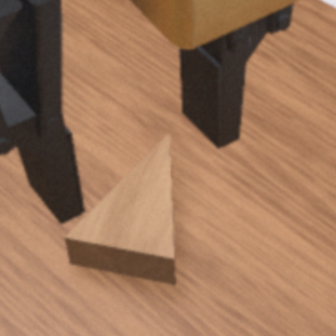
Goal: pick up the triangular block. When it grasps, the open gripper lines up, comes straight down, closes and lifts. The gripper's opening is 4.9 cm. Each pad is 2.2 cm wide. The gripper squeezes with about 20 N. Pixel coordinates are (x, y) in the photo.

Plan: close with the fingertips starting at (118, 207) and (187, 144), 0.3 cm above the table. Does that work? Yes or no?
No
